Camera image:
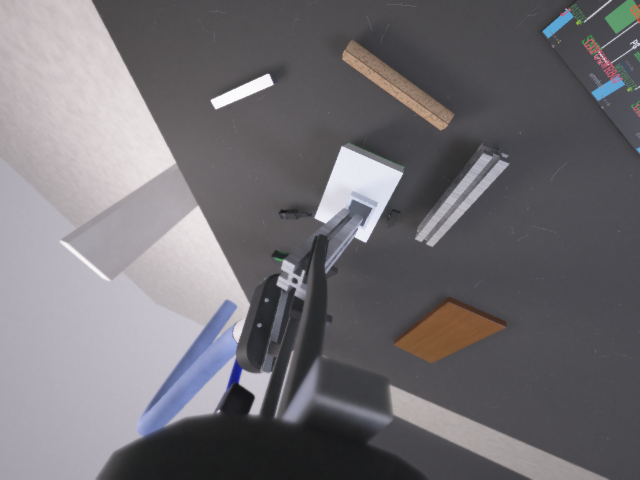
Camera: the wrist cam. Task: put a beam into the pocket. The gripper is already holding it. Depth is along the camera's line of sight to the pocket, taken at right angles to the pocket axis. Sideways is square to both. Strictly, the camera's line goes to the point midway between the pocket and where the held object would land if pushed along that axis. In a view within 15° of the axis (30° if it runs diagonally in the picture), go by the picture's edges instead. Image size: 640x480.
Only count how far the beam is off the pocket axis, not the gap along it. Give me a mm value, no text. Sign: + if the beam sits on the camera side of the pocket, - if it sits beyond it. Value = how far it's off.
-10
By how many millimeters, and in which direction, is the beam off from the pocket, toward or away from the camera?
10 mm away from the camera
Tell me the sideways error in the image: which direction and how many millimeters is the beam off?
Left, 3 mm
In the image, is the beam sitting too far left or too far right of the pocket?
Left
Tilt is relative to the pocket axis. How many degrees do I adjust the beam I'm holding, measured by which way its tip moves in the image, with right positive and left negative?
-6°
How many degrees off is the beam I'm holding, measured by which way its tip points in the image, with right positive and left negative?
6°
